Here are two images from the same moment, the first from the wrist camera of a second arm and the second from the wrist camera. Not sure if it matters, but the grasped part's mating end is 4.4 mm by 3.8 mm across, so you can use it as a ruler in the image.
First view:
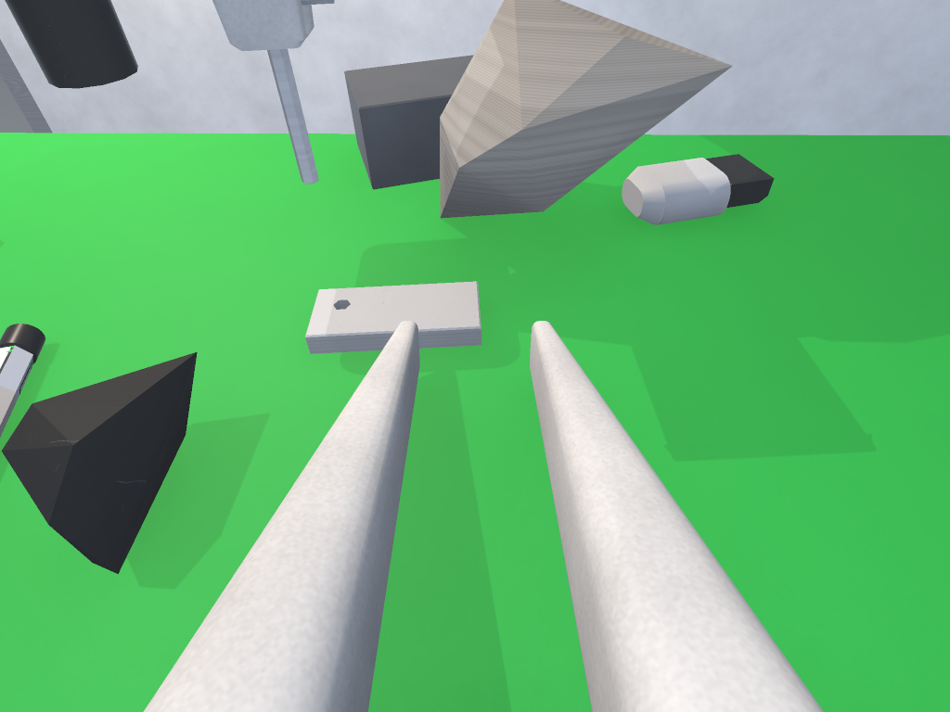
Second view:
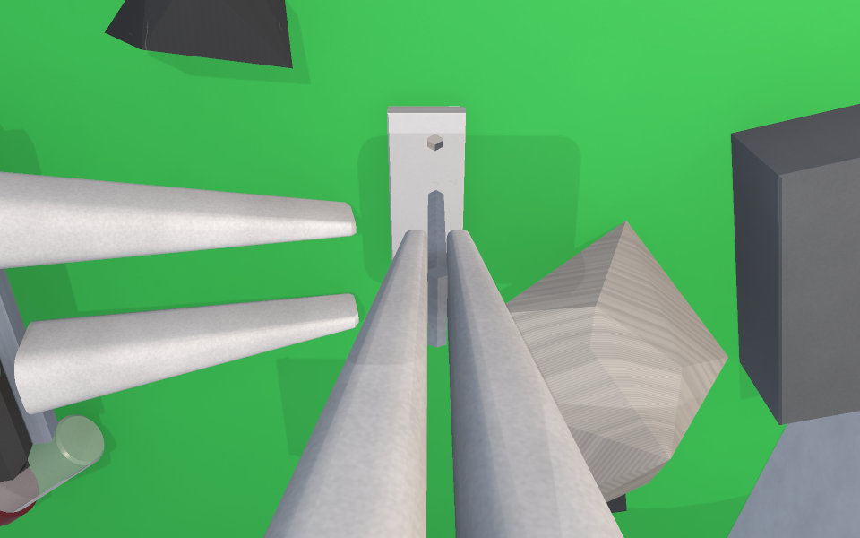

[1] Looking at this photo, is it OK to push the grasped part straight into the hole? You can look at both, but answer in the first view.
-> Yes. It's lined up and straight, so slide it straight in.
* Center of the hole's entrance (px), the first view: (341, 304)
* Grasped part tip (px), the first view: (310, 180)
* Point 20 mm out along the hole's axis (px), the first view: (327, 246)
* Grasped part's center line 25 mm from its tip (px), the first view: (283, 72)
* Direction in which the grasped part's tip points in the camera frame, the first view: [0.04, 0.73, 0.68]
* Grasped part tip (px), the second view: (435, 197)
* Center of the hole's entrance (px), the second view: (435, 142)
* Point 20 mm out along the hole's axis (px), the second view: (435, 168)
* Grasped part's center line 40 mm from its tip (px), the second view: (437, 284)
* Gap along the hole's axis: 3.9 cm
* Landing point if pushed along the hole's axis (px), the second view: (435, 142)
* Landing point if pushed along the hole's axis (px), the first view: (341, 304)
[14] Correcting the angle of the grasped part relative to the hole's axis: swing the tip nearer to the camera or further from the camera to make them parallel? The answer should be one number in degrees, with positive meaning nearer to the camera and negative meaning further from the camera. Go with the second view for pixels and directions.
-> 0
